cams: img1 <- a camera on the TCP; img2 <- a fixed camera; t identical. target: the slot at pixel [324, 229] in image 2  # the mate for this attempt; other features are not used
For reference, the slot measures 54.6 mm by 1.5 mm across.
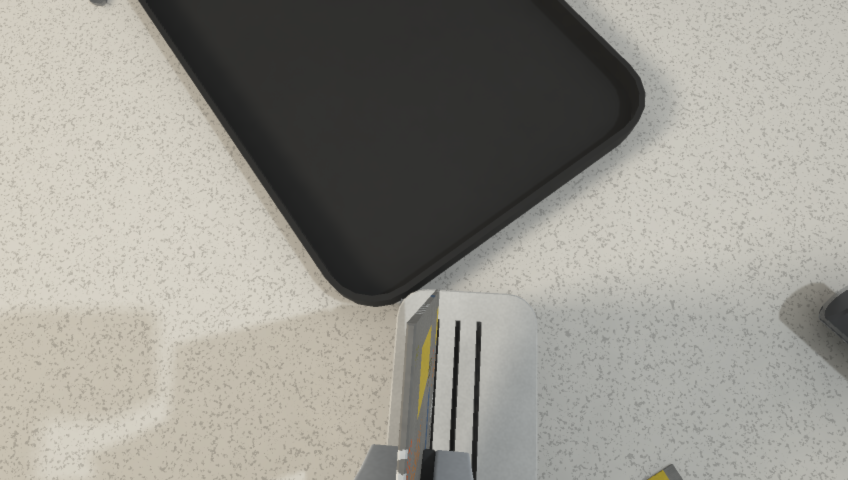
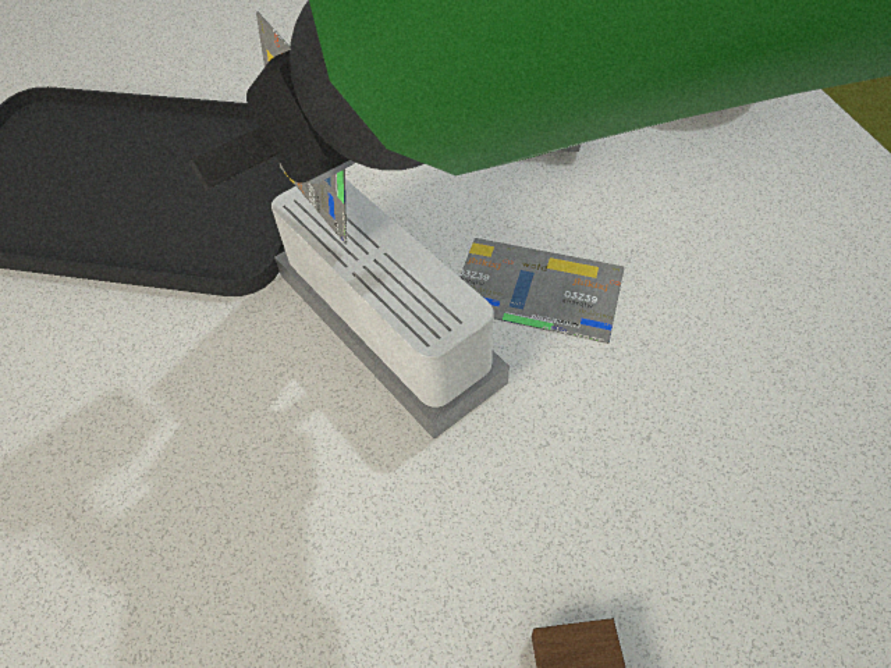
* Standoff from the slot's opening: 11.0 mm

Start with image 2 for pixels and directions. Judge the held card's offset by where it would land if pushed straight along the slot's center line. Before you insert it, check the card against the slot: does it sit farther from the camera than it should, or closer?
Farther

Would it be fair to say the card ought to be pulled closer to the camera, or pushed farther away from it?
pulled

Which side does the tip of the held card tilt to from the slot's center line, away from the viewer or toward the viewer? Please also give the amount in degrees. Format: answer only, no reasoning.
11.7° away
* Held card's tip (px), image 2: (312, 205)

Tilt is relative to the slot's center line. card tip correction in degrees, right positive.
5.5

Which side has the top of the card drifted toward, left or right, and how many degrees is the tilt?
Right, 5.5°
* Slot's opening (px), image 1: (431, 419)
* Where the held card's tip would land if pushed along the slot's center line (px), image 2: (317, 222)
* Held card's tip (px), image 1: (431, 395)
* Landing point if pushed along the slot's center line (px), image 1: (432, 395)
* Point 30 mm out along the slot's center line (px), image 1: (426, 427)
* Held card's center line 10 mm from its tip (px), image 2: (311, 191)
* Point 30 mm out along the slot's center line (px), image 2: (312, 180)
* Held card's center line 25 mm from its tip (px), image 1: (426, 425)

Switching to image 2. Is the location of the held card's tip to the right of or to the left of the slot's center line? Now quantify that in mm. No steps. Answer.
2.6 mm left
